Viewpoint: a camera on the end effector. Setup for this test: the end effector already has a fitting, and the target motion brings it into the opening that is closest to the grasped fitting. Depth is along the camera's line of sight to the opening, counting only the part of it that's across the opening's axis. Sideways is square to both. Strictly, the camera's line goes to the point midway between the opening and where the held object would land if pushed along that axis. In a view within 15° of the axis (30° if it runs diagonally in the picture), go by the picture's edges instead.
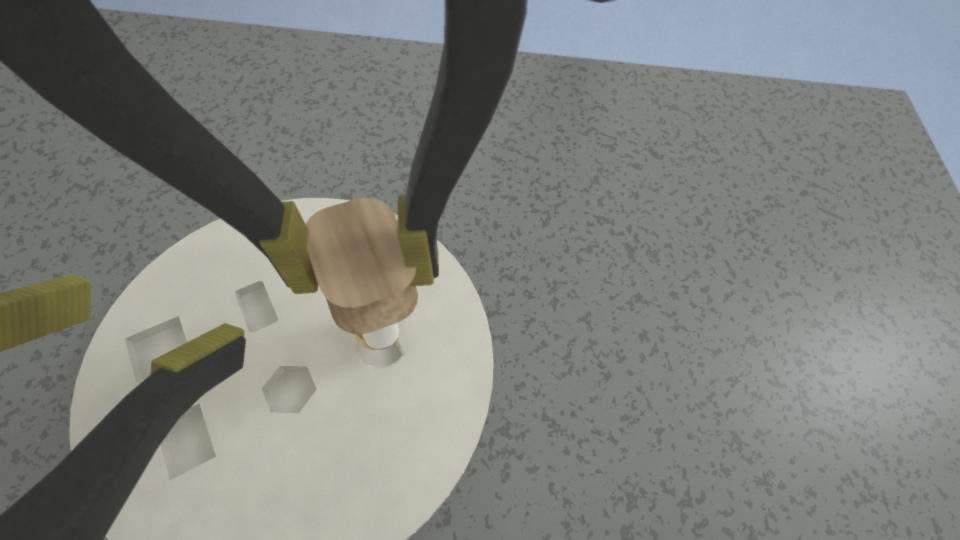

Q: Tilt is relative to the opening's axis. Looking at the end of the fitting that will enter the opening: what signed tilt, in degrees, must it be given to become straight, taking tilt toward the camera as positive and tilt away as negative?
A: -2°
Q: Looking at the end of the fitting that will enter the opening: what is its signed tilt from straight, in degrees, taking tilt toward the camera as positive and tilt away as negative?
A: 2°
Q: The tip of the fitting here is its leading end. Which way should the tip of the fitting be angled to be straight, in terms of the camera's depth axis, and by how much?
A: Away from the camera, 2°
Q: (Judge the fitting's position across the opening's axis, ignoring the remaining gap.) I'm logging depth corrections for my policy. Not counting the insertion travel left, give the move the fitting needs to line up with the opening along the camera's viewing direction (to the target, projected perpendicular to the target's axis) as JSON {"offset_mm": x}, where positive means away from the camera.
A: {"offset_mm": -2.1}
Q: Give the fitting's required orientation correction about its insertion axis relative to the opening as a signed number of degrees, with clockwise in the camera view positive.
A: -5°
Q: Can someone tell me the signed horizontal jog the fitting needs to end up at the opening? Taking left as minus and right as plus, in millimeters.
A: -0.6 mm
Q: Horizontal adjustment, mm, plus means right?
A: -0.6 mm
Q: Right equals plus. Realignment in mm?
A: -0.6 mm
